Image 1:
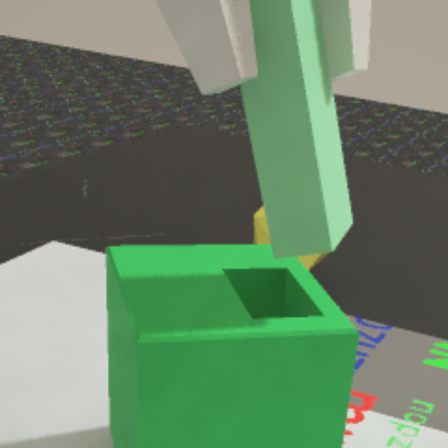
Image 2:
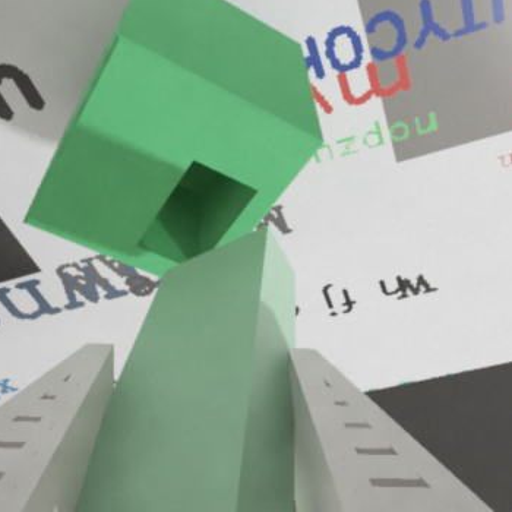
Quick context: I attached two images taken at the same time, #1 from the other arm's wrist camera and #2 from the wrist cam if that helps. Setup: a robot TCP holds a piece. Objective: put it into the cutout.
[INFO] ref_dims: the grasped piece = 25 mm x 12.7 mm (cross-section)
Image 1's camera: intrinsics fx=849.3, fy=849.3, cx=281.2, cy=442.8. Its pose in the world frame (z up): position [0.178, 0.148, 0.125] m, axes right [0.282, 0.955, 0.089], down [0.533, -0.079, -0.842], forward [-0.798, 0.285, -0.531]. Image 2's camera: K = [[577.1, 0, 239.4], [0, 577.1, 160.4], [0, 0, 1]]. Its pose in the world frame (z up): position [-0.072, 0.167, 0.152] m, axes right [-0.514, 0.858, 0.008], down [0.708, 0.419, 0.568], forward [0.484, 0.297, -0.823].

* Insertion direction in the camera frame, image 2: [-0.01, -0.57, 0.82]
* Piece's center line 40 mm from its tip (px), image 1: [281, 45]
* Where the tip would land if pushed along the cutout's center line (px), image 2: [230, 234]
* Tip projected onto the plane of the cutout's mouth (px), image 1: [309, 290]
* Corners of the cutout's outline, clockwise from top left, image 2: [193, 159], [258, 190], [196, 270], [135, 245]
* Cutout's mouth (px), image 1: [270, 291]
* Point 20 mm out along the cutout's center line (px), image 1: [278, 203]

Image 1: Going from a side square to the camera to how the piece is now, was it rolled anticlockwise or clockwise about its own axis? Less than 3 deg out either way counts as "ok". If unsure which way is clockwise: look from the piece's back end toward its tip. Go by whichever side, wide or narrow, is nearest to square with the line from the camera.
Clockwise
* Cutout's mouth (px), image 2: [195, 219]
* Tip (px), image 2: [230, 272]
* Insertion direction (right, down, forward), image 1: [-0.09, 0.84, 0.53]

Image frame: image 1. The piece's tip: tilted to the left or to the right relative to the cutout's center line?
Right

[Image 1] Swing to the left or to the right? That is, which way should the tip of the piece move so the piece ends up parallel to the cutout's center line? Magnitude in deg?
Left, 16 deg

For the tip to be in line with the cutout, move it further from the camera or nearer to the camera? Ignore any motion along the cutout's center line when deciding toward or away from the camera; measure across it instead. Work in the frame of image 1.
Nearer

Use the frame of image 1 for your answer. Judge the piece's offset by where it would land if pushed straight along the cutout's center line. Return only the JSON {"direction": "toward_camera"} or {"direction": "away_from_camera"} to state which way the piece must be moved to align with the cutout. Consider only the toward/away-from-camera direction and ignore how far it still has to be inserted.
{"direction": "toward_camera"}
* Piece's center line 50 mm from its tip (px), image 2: [188, 458]

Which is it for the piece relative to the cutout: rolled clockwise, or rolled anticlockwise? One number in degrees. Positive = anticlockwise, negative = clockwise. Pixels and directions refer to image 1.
-30

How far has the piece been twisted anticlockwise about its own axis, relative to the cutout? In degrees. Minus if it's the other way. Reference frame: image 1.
-30

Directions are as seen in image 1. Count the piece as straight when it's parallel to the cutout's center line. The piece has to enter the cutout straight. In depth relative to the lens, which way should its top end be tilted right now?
Toward the lens

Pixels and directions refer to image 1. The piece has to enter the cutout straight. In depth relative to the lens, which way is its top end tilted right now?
Away from the lens
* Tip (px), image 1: [315, 240]

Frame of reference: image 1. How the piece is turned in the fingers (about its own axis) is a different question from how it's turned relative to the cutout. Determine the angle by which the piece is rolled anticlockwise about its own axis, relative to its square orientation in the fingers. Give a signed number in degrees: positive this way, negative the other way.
+31
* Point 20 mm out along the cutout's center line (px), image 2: [189, 284]

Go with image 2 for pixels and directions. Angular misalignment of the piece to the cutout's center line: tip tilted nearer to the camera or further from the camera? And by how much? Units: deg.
Further, 16 deg

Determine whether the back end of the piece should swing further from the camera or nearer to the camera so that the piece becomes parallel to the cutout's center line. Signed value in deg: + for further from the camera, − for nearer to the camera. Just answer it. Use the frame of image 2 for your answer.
+16

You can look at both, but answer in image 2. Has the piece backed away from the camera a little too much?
Yes
